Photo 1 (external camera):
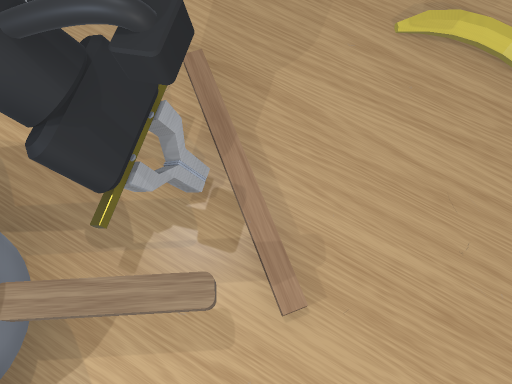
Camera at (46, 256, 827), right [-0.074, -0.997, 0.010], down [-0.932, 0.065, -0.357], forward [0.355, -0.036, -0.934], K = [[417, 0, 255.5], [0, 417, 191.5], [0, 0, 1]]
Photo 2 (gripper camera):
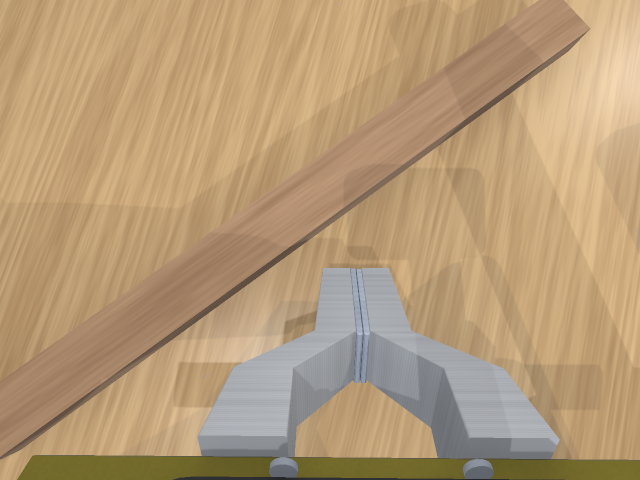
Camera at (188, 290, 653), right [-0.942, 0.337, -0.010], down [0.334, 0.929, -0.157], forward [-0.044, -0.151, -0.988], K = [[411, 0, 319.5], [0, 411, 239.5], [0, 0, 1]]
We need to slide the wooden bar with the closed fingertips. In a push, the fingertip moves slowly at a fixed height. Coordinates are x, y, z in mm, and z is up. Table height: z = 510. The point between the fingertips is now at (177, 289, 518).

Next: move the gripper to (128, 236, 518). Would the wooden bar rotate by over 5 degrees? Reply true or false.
true

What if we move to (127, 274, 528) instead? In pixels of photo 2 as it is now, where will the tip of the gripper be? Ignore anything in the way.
(491, 190)
